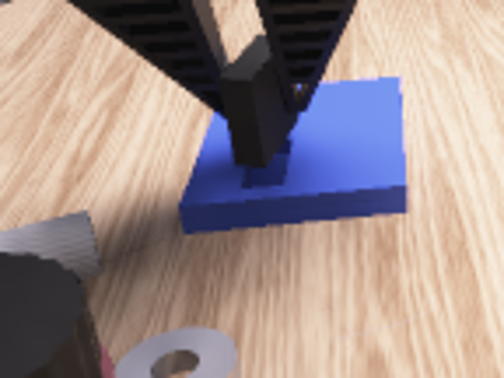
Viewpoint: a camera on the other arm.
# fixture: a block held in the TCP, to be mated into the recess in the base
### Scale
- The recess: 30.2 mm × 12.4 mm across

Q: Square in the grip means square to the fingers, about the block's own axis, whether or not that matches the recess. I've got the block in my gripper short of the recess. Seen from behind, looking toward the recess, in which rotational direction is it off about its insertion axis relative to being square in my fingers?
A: Clockwise
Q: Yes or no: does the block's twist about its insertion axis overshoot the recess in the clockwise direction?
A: Yes
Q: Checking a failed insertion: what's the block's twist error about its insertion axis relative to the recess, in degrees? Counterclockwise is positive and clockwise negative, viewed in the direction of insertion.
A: -18°
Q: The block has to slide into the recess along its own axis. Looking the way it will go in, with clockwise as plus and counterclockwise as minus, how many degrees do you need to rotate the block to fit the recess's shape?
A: -18°
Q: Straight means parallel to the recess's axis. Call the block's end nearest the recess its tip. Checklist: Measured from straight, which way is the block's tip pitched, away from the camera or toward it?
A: The tip is pitched 7° away from the camera.
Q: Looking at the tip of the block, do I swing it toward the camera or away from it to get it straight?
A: Toward
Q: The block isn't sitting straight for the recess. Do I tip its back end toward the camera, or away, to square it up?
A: Away
